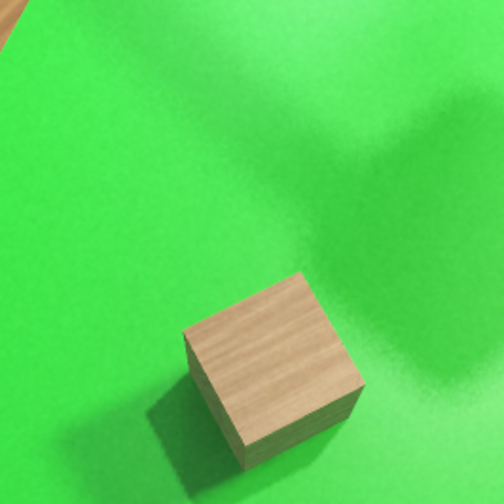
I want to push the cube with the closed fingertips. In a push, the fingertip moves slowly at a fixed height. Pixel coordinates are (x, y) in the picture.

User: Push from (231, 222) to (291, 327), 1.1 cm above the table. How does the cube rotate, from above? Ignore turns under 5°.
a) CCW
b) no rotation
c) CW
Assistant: c
